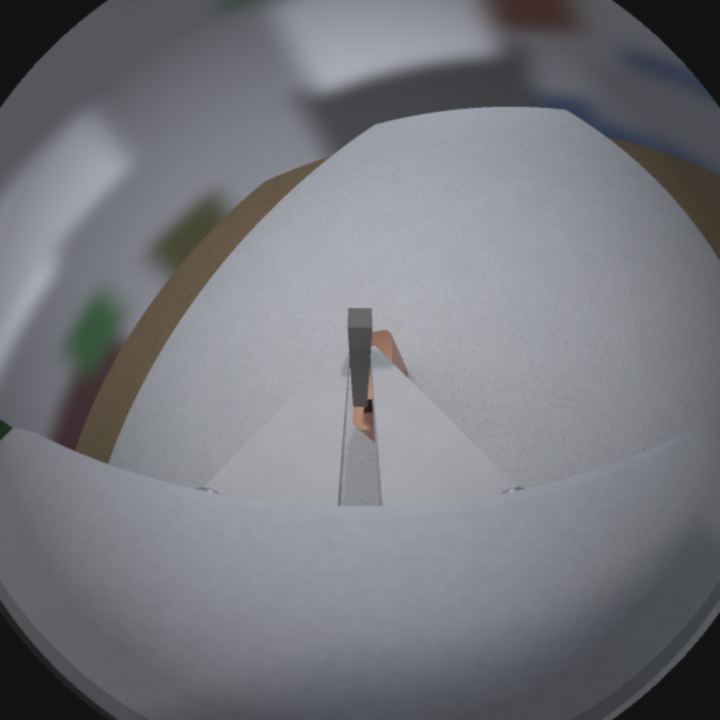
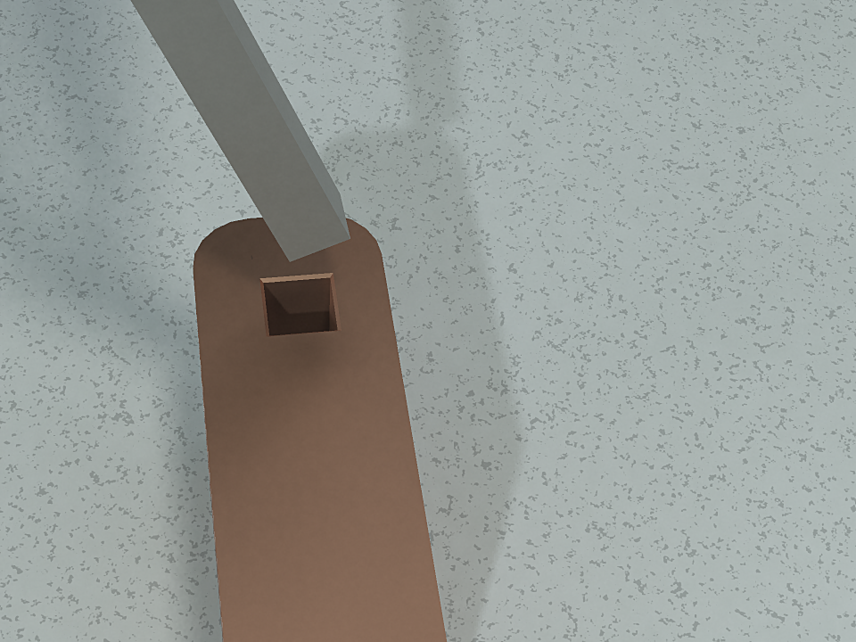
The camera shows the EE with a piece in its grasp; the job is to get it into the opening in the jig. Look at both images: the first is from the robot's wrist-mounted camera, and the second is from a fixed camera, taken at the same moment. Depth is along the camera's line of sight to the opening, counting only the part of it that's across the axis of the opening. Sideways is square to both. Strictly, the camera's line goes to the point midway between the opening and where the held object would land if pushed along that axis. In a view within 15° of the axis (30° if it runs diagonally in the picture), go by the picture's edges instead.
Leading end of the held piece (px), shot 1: (360,400)
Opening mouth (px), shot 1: (370,405)
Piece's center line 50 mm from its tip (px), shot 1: (360,357)
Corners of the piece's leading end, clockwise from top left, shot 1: (353,394), (366,394), (367,407), (352,407)
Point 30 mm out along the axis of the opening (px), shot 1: (351,383)
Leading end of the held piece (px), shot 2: (315,227)
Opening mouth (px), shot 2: (300,304)
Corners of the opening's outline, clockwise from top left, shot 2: (263,280), (330,275), (337,328), (269,333)
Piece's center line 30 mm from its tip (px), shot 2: (215,55)
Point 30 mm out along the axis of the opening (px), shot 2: (299,140)
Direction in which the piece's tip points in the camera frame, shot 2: [0.32, 0.59, 0.74]
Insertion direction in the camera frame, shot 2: [-0.05, 0.61, 0.79]
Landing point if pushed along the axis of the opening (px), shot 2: (314,291)
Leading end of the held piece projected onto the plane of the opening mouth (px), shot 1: (367,408)
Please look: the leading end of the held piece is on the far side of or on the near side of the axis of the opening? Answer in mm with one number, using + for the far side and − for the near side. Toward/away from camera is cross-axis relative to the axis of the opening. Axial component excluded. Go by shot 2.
2.0
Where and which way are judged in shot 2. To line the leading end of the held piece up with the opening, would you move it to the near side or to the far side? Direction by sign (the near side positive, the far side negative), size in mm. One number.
2.0
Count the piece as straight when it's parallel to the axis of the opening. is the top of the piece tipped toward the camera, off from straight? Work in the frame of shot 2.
no
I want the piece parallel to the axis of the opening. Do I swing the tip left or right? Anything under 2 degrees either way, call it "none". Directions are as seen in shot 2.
Left
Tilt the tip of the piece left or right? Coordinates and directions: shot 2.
Left
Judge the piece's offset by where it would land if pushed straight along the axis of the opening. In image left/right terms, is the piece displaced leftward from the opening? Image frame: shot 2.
No
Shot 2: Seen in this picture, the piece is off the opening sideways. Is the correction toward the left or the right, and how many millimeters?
Toward the left, 1.9 mm
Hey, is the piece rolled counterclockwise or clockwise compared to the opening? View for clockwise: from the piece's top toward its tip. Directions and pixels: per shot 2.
Counterclockwise
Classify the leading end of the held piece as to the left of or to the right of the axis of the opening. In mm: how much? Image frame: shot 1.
Left, 2.7 mm
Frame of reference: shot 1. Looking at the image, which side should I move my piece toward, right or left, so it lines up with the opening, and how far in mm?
Right, 2.7 mm
